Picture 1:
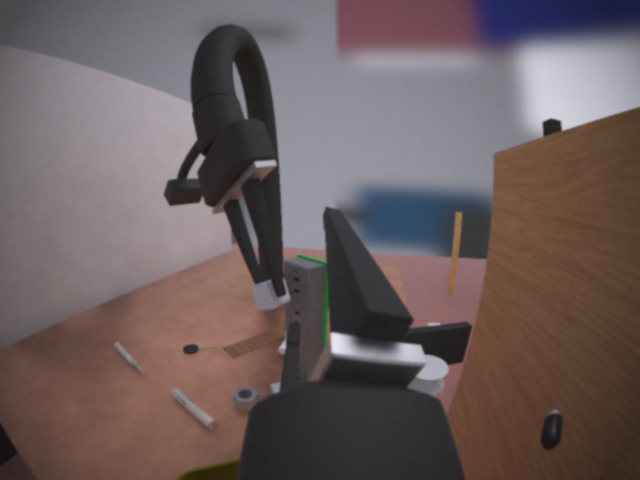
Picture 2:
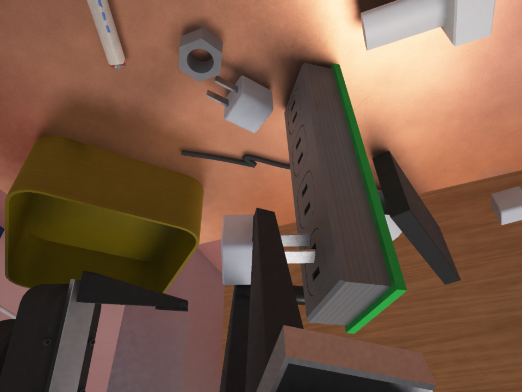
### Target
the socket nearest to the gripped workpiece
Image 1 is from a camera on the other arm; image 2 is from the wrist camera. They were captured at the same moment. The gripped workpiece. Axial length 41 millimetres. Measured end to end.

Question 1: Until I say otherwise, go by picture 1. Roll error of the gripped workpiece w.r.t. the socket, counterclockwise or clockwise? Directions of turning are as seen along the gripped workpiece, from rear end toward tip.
Counterclockwise
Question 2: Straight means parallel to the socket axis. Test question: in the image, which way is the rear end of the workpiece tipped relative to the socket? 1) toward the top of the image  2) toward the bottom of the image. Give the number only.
2
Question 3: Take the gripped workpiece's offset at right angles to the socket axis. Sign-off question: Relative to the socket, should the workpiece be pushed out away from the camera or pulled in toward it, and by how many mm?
In toward the camera, 7.9 mm
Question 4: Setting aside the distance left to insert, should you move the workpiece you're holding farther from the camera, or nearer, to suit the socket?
Nearer
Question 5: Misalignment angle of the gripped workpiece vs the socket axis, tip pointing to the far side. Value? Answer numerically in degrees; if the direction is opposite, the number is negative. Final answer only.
12
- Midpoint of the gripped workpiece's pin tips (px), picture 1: [289, 286]
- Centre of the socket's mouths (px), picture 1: [296, 285]
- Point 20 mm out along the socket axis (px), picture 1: [280, 289]
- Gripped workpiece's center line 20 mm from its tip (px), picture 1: [277, 291]
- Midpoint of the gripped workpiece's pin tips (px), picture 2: [313, 247]
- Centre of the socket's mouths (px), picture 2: [314, 261]
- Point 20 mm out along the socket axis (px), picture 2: [273, 257]
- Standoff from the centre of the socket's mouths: 3.1 mm
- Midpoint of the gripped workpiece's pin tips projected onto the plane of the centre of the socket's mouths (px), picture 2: [319, 248]
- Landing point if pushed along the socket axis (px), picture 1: [292, 285]
